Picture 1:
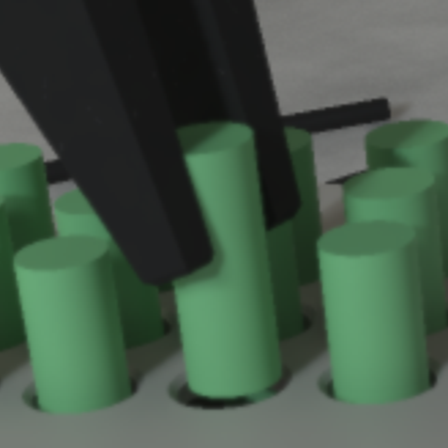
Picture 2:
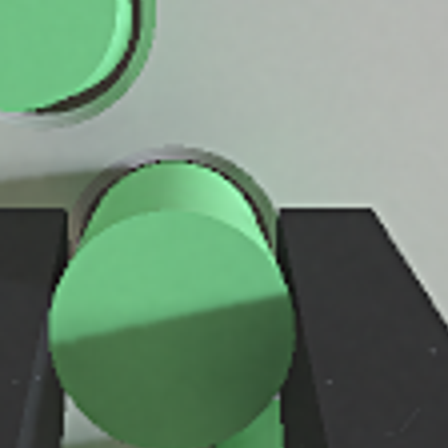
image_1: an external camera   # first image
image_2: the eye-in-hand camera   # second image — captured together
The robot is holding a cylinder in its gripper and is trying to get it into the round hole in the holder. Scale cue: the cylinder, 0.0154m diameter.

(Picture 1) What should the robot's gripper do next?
It's lined up and straight, so push it straight in.
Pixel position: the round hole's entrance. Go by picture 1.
[230, 382]
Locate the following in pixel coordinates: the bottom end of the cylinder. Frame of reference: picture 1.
[235, 377]
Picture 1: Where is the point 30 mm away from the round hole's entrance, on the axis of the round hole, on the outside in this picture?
[206, 207]
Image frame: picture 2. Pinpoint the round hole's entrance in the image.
[173, 259]
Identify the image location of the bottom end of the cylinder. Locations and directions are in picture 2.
[173, 247]
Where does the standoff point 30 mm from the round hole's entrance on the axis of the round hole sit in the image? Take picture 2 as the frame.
[173, 319]
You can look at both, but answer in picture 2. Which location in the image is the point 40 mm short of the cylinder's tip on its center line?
[172, 332]
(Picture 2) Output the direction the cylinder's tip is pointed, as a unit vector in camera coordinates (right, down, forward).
[0.00, -0.14, 0.99]
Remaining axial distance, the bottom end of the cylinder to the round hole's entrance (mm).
1.1 mm
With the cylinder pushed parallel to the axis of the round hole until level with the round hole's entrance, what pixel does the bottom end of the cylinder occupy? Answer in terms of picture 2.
[173, 245]
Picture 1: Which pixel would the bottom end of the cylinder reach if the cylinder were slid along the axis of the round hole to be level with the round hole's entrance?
[235, 383]
